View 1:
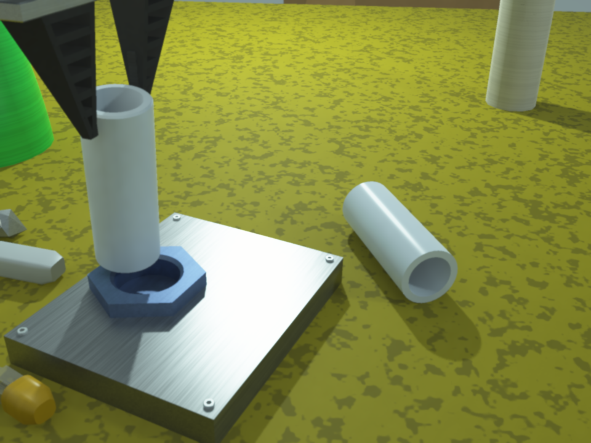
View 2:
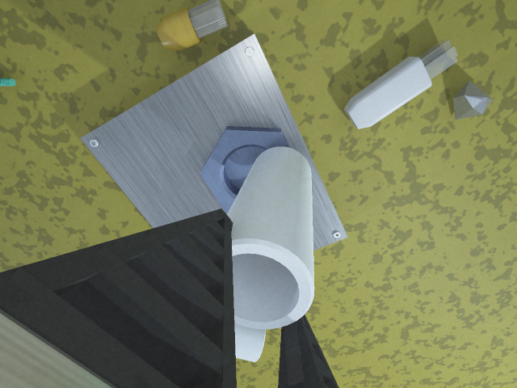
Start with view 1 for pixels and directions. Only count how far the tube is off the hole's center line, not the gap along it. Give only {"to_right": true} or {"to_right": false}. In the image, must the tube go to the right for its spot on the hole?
{"to_right": true}
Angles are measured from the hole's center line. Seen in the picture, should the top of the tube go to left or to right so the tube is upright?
left
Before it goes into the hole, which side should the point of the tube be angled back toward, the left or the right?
It should be angled back toward the right.
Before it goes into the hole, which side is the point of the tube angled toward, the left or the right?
It's angled toward the left.
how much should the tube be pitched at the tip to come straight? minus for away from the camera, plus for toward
+8.3°
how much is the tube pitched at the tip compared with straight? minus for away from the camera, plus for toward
-8.3°
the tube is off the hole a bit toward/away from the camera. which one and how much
away, 14 mm
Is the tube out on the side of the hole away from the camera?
Yes
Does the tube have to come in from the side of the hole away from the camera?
Yes
